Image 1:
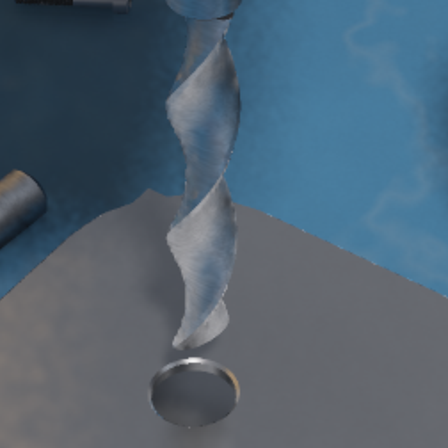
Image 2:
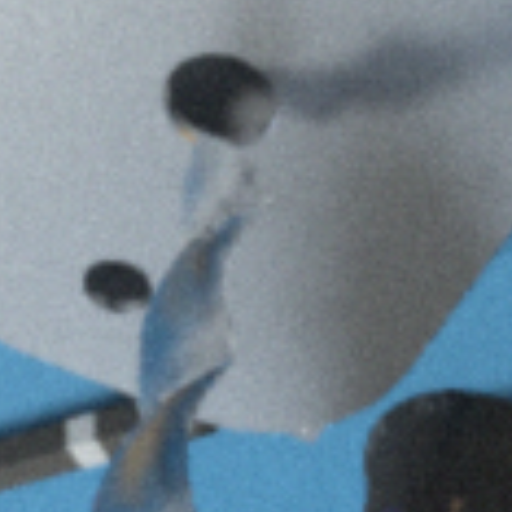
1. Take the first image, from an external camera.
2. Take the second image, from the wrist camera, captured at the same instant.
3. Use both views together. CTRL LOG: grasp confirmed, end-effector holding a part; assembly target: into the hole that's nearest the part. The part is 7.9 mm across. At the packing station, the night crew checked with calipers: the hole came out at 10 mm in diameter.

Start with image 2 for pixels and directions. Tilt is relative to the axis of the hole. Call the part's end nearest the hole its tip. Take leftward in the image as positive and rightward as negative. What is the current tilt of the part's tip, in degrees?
-3°

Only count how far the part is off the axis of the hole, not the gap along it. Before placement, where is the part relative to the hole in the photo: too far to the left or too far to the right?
It's too far to the right.

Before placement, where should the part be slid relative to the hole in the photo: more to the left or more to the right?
It should be slid more to the left.
